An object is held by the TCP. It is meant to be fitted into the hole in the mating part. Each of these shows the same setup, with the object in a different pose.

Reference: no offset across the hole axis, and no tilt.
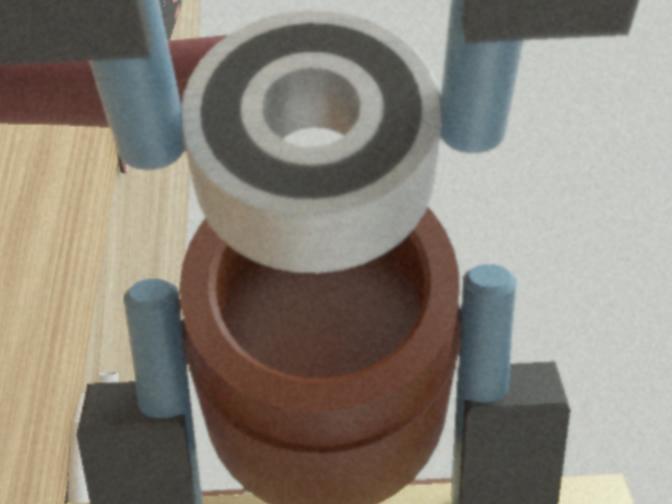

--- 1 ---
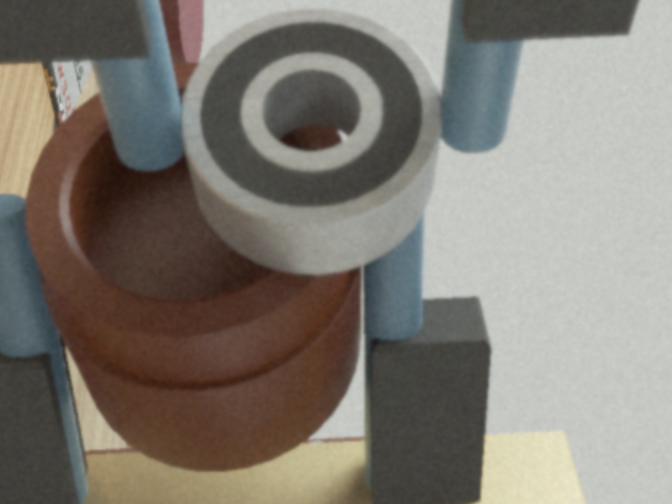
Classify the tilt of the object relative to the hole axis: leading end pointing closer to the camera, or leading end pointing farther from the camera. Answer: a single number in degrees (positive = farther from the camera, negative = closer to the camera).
4
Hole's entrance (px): [190, 187]
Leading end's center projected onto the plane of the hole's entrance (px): [314, 174]
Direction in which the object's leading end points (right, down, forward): [-0.01, 0.53, 0.85]
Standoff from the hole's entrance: 3 mm

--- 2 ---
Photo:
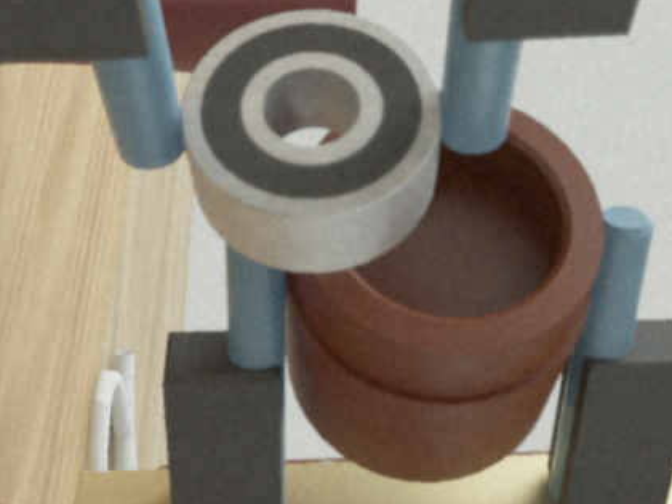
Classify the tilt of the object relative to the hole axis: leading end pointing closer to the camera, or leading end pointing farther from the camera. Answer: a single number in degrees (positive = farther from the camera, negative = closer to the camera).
1
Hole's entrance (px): [449, 210]
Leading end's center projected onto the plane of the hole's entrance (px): [313, 206]
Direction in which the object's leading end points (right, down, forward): [0.00, 0.59, 0.81]
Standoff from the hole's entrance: 11 mm

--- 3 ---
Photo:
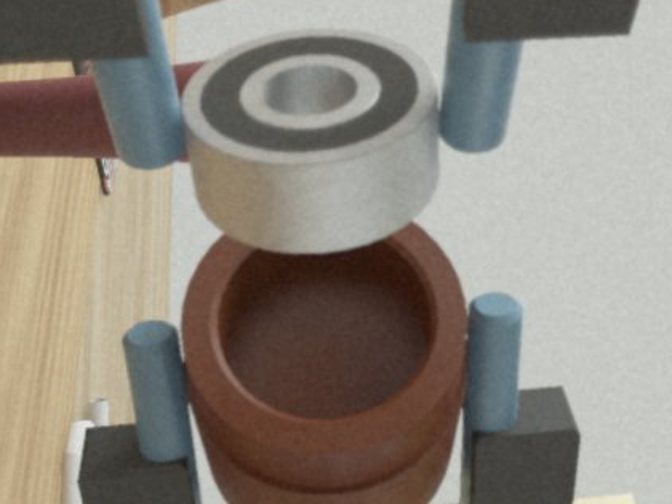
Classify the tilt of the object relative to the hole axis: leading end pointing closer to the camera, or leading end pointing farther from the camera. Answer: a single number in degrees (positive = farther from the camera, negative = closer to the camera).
-20
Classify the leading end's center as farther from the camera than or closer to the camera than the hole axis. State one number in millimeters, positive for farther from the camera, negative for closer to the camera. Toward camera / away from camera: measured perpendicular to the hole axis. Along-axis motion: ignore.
5
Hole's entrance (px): [324, 314]
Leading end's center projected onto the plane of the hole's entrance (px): [322, 286]
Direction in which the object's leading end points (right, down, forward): [0.05, 0.82, 0.56]
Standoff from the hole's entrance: 35 mm

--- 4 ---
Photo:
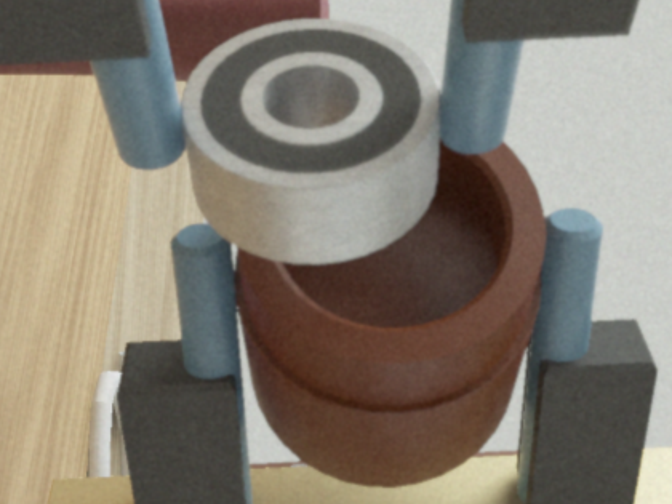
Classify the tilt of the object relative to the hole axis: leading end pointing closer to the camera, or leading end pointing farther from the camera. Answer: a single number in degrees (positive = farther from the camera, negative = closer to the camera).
-11
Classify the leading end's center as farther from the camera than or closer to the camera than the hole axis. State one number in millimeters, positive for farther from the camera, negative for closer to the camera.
0
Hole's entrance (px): [390, 219]
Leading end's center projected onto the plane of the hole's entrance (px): [316, 216]
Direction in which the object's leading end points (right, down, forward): [0.01, 0.73, 0.68]
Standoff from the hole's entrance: 13 mm

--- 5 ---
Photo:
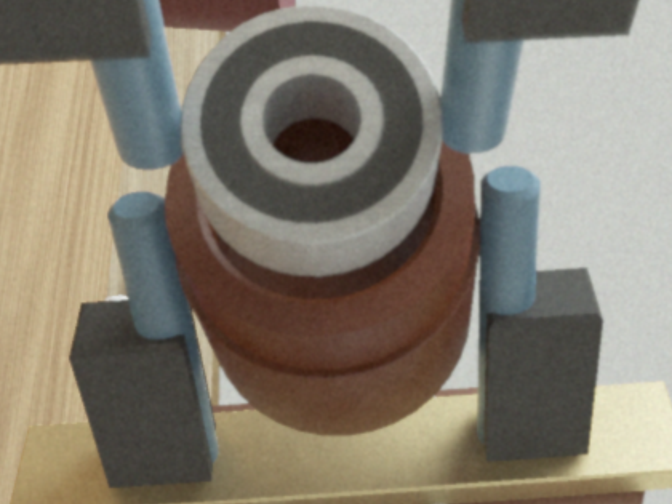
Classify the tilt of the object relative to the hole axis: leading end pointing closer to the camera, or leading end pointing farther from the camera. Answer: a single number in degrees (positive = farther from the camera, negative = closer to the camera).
6
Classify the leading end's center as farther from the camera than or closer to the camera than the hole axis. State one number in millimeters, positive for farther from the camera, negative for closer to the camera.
0
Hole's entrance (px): [319, 187]
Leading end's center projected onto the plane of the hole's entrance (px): [319, 188]
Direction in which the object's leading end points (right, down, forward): [-0.01, 0.41, 0.91]
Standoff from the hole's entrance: 10 mm

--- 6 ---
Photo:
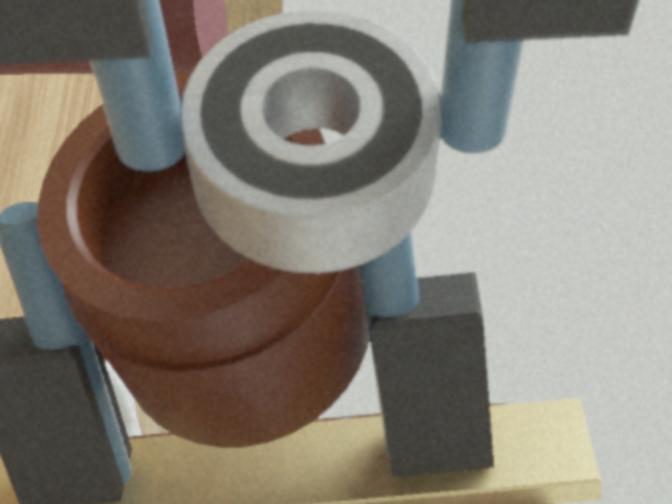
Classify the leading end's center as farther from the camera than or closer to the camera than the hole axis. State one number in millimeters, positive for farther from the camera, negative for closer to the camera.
-14
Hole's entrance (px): [183, 185]
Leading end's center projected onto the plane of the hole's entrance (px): [326, 211]
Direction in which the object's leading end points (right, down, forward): [0.00, 0.59, 0.81]
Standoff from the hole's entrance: 13 mm

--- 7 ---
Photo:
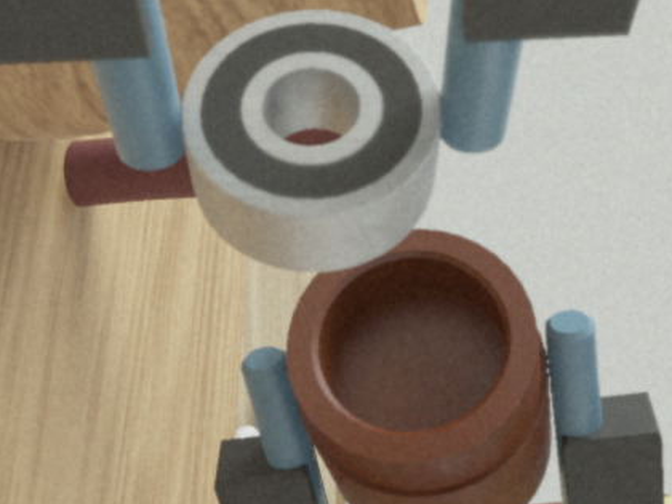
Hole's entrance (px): [409, 338]
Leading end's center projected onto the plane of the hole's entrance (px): [376, 340]
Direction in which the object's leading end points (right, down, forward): [0.00, 0.59, 0.81]
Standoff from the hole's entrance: 61 mm
